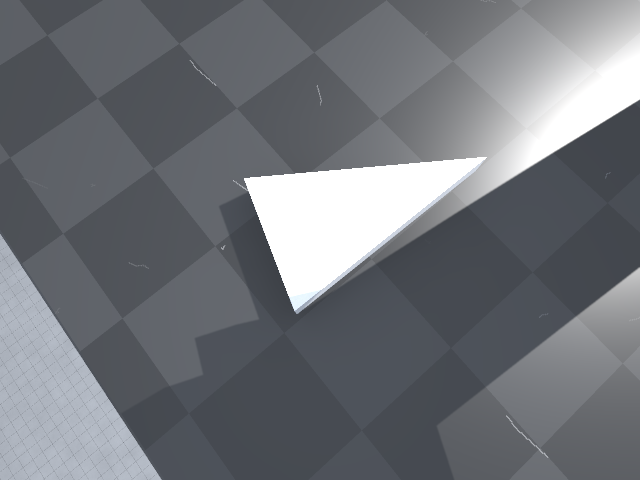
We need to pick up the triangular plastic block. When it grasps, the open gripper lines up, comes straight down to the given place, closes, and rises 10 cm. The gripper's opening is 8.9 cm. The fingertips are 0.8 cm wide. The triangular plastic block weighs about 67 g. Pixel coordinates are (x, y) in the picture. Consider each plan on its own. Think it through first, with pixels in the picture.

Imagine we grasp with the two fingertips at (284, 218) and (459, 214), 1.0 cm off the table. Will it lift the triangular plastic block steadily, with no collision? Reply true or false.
Way in: a finger hits the triangular plastic block at (283, 221).
Answer: false

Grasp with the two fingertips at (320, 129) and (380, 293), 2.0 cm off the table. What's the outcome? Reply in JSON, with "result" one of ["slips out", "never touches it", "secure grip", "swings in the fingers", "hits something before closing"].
Way in: clear.
Between the pads: nothing. They close 0.3 cm short of it.
Answer: {"result": "never touches it"}
